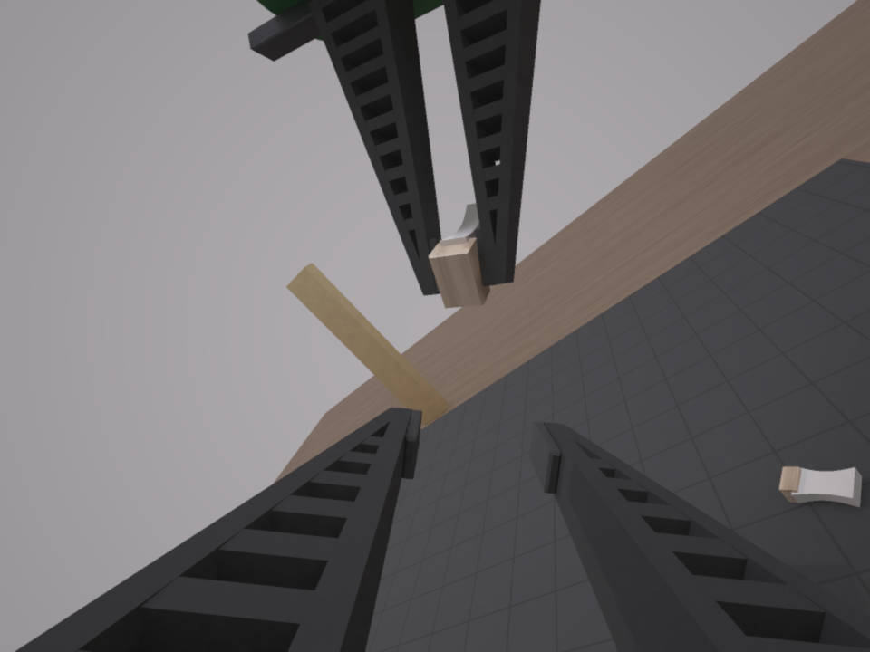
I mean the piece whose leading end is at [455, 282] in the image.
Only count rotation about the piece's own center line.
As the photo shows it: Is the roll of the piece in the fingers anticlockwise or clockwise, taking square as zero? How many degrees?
4 deg clockwise
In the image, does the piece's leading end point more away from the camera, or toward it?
Toward
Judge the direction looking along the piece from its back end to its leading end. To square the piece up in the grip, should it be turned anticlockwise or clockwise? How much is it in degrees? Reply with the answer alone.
4 deg clockwise
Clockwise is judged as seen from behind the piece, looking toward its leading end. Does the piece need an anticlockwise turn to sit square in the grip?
No
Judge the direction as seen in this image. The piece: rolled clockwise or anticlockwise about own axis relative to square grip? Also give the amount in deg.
4 deg clockwise
